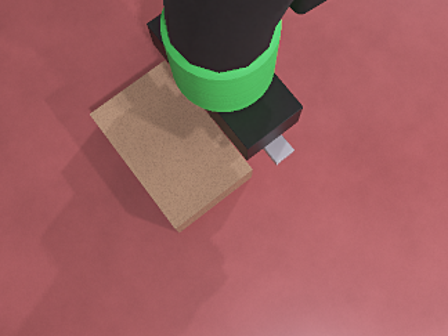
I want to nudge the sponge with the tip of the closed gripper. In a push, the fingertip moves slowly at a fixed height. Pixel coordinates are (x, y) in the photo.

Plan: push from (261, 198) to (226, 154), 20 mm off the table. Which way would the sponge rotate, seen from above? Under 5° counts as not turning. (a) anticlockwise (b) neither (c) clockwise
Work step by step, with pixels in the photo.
In the photo, it goes mostly up.
The center of mass is at (172, 146).
The push's line passes right of the center of mass.
Pushing up, right of the center of mass, turns it counterclockwise.
Answer: a
